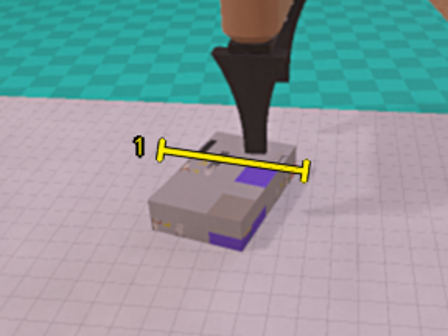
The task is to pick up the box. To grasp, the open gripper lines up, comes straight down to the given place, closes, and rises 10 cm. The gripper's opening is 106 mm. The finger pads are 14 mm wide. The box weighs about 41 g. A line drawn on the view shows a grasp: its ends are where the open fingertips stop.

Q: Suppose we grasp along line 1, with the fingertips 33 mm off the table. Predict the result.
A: The fingers miss it, and close on air.
